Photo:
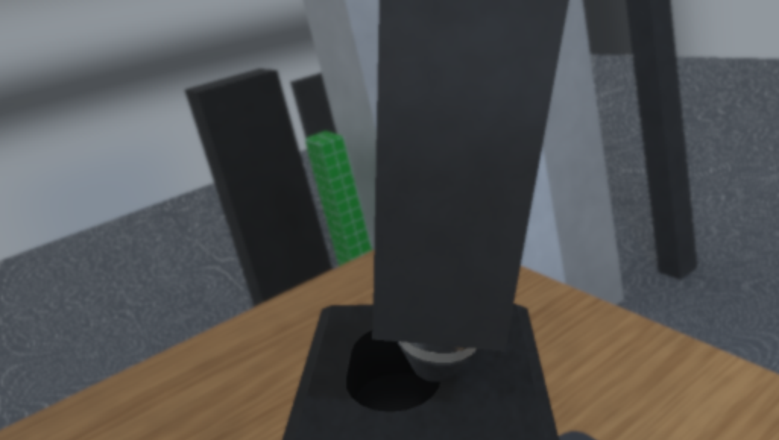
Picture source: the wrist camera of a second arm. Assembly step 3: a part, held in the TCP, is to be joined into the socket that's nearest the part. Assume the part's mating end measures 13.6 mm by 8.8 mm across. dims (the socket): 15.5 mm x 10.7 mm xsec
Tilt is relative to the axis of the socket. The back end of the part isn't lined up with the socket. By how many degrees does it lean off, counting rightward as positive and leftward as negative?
+5°
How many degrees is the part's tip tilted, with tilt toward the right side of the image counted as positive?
-5°
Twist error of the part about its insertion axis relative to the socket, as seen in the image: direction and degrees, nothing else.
clockwise 2°
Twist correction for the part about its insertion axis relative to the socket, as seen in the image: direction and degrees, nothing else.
counterclockwise 2°
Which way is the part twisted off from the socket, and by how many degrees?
Clockwise, 2°
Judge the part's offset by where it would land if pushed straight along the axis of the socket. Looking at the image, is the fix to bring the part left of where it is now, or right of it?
The fix is to bring it left.
